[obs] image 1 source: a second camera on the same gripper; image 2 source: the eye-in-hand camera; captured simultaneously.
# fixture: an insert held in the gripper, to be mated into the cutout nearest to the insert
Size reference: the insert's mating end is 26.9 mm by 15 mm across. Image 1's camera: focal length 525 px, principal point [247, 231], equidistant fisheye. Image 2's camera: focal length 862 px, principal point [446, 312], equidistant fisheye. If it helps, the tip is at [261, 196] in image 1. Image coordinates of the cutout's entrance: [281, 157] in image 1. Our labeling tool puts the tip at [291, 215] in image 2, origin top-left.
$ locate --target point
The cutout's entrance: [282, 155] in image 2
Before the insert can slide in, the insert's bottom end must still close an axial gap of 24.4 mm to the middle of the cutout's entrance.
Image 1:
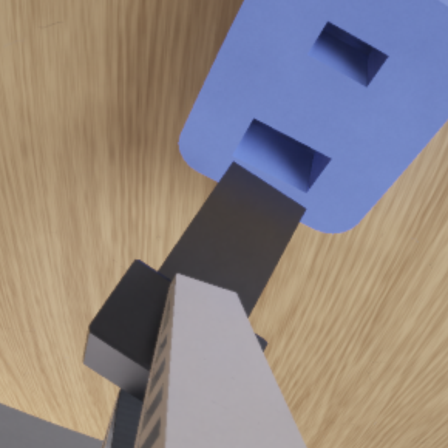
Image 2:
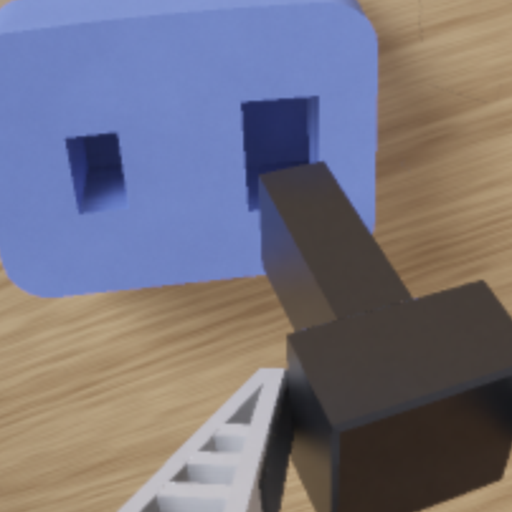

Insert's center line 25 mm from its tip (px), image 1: [225, 255]
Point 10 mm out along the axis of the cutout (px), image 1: [276, 173]
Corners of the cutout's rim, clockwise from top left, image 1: [253, 117], [332, 158], [306, 193], [232, 155]
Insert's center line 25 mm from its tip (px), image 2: [332, 288]
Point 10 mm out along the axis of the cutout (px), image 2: [286, 174]
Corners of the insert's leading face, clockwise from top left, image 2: [258, 175], [324, 160], [321, 251], [261, 266]
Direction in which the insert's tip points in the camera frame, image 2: [-0.46, -0.68, 0.58]
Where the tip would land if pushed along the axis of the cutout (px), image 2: [281, 165]
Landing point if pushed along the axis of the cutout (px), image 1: [274, 152]

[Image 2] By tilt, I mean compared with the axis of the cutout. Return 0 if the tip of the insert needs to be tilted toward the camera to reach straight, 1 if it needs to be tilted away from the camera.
1

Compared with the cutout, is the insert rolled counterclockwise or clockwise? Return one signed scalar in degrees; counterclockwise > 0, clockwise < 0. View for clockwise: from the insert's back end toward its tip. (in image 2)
0

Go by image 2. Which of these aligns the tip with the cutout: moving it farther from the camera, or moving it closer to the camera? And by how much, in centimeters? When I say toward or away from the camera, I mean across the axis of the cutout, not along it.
0.27 cm closer

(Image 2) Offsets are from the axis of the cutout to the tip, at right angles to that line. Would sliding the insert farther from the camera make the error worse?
Yes

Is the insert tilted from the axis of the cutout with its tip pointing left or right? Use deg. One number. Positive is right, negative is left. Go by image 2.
-12

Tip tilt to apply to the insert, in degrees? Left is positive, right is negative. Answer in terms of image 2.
-12°
